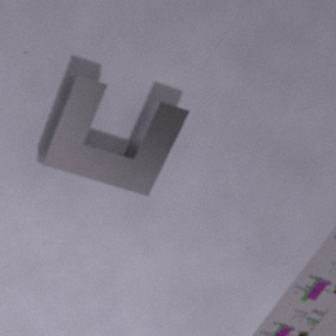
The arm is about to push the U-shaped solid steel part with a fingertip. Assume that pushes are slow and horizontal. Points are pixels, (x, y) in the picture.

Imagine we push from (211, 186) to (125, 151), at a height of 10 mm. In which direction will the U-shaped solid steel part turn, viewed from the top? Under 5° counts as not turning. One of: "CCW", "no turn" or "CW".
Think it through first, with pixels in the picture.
In the picture, it goes mostly left.
The center of mass is at (106, 143).
The push's line passes through the center of mass.
Pushing left, through the center of mass, slides it with almost no turn.
Answer: no turn
